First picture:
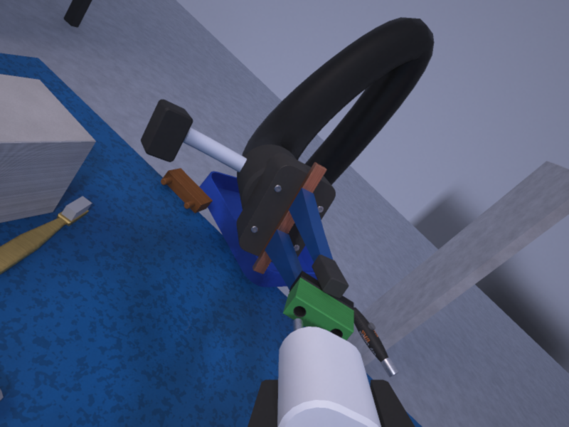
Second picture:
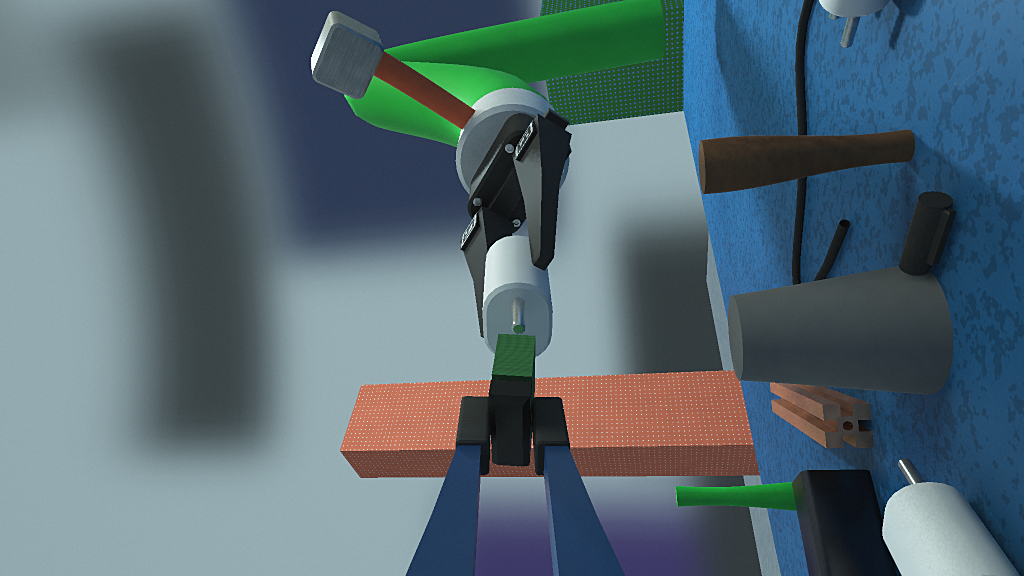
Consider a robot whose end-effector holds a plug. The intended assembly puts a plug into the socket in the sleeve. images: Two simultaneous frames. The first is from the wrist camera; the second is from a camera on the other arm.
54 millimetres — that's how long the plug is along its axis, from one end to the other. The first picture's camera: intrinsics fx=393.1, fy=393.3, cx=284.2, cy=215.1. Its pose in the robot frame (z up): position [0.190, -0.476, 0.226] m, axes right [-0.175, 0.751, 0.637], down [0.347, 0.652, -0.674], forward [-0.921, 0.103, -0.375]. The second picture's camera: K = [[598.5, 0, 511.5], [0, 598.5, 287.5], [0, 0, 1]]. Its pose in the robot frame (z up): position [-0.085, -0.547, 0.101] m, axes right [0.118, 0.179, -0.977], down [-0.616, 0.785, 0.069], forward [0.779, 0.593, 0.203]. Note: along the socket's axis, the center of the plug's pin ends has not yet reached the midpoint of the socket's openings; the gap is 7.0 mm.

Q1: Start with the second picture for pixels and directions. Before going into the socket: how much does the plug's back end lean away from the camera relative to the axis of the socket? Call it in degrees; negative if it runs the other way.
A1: +8

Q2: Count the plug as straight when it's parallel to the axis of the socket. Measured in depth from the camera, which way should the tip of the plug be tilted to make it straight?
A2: Away from the camera

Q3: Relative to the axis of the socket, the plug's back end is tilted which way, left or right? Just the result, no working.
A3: left

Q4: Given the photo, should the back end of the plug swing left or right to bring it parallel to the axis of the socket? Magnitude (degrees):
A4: 5° right

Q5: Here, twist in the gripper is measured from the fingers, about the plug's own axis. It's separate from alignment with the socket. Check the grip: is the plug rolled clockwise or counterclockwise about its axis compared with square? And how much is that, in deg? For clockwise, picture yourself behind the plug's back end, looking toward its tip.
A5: 31° clockwise
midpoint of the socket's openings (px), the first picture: [318, 322]
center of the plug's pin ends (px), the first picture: [317, 332]
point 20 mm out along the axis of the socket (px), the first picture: [314, 352]
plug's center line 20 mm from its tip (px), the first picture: [321, 364]
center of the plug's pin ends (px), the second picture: [518, 353]
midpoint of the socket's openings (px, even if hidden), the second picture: [517, 369]
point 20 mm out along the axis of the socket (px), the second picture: [522, 326]
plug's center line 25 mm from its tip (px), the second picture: [517, 311]
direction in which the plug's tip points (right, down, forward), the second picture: [0.01, 0.51, -0.86]
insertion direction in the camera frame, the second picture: [-0.09, 0.61, -0.78]
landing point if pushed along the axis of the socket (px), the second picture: [516, 369]
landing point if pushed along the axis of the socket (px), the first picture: [318, 322]
